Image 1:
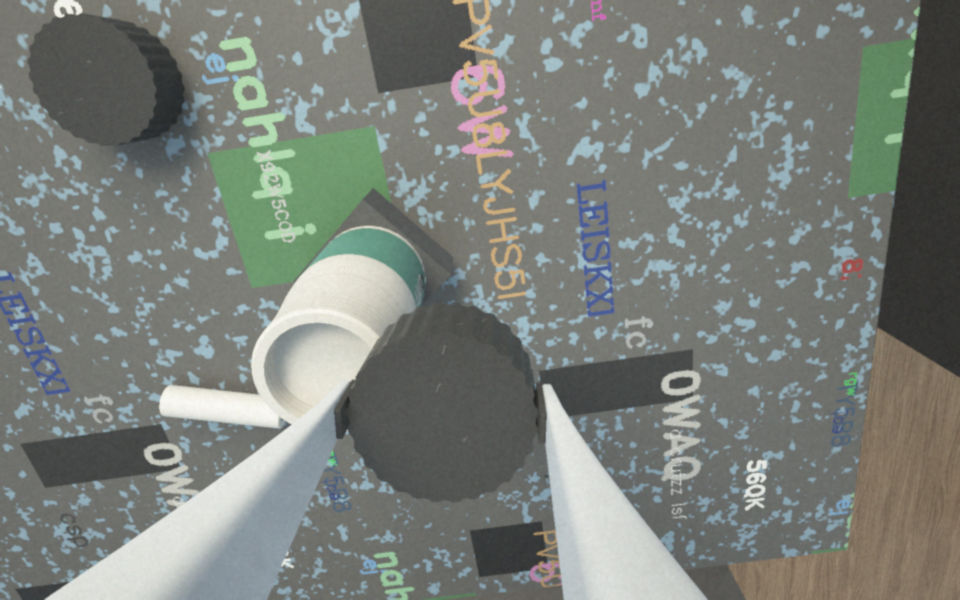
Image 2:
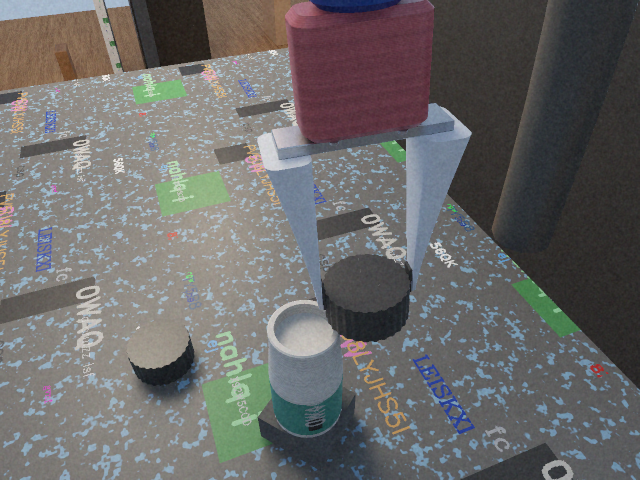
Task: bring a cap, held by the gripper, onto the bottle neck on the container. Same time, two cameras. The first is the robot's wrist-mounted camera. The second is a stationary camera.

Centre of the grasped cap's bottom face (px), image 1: (450, 381)
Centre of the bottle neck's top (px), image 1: (323, 375)
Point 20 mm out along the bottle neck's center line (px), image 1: (306, 409)
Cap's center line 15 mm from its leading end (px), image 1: (445, 403)
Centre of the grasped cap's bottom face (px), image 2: (366, 310)
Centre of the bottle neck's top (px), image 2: (303, 326)
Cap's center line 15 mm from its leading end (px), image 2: (366, 293)
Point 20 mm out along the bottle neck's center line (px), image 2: (302, 306)
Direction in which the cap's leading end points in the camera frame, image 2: [0.08, 0.79, 0.61]
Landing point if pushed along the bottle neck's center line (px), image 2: (366, 314)
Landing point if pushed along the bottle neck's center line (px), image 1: (450, 374)
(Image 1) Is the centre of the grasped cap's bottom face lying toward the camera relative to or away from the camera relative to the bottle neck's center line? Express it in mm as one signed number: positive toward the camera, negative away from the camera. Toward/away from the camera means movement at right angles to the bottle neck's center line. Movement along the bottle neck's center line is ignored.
13.0
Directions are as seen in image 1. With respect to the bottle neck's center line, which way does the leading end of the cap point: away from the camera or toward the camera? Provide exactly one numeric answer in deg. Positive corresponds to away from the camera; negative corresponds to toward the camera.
4
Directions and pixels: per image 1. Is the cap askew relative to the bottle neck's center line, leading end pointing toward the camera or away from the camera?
Away
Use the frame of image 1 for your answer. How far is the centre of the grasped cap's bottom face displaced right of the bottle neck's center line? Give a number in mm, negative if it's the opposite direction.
40.2
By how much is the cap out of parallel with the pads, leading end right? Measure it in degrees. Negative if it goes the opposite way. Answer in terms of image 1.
0
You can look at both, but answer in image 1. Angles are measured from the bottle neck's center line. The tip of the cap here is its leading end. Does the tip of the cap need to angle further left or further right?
Further left
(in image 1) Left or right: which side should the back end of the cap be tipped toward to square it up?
Right
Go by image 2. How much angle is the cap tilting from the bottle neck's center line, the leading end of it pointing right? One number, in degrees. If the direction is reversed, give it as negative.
4
